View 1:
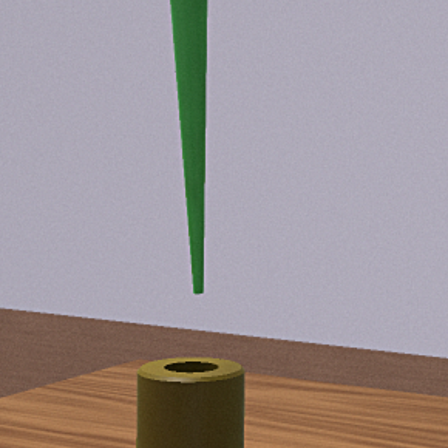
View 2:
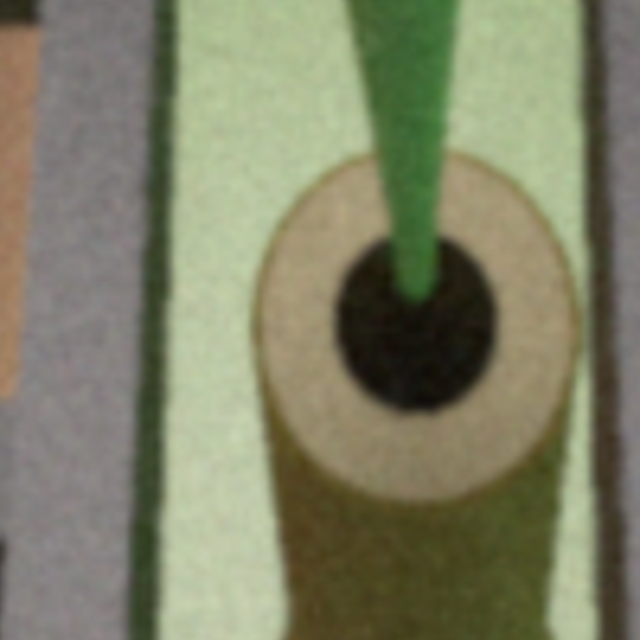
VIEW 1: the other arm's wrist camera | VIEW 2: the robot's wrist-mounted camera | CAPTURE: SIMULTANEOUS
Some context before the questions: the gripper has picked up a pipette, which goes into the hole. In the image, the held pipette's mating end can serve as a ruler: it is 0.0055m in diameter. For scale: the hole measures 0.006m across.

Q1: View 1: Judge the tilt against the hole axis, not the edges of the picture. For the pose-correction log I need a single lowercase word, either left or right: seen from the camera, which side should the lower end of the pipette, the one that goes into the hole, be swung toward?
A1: left
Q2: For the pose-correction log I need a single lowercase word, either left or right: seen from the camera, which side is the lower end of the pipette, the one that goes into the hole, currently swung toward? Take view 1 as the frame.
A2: right
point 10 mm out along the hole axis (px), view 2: (415, 241)
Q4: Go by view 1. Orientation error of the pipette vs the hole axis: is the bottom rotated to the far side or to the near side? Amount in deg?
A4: 1 degree to the near side
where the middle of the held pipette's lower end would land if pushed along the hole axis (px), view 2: (416, 345)
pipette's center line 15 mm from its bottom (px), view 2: (408, 123)
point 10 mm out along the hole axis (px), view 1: (192, 278)
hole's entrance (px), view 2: (416, 321)
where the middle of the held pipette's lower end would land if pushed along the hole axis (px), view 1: (197, 367)
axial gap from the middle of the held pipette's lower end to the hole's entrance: 8.4 mm
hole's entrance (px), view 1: (191, 367)
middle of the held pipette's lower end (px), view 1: (198, 293)
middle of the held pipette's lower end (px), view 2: (415, 280)
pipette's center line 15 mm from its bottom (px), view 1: (194, 158)
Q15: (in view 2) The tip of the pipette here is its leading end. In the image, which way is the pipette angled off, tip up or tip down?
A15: Tip down
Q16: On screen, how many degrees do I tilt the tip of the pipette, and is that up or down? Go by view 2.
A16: 2°, up
